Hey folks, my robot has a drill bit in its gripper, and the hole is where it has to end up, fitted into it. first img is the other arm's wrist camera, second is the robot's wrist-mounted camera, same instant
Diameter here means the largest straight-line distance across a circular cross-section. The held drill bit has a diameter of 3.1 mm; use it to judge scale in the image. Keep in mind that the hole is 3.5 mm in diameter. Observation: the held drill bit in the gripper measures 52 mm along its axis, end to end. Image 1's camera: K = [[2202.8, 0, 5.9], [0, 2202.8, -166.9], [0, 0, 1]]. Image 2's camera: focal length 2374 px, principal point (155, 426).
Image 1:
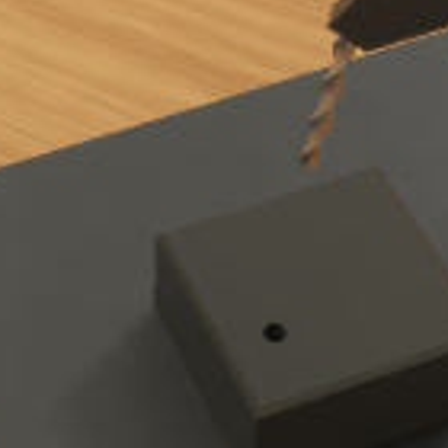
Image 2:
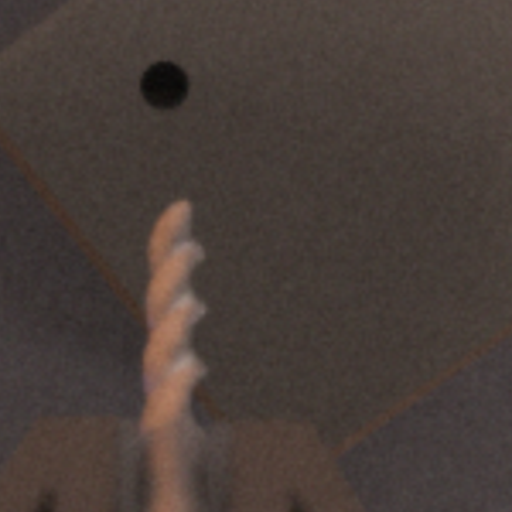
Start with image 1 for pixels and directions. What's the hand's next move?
Swing the drill bit's rear end 9 degrees left, pivoting on its leading end. Move the drill bit 2.6 mm left and 1.0 mm to the near side. Then guide it straight in.
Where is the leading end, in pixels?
(306, 163)
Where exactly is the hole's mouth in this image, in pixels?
(274, 332)
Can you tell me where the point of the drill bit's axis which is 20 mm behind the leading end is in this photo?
(338, 65)
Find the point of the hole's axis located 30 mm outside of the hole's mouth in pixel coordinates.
(284, 198)
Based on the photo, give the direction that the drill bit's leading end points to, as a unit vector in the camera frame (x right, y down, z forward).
[-0.11, 0.73, 0.67]
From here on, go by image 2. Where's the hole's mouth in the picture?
(164, 85)
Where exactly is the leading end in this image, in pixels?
(177, 225)
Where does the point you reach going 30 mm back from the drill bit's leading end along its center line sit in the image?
(173, 463)
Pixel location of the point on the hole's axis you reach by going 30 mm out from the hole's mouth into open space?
(156, 161)
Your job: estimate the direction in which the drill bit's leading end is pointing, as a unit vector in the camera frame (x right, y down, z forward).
[0.02, -0.42, 0.91]
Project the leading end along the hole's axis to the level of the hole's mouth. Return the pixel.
(183, 120)
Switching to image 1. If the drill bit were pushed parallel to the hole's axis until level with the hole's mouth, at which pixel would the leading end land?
(293, 329)
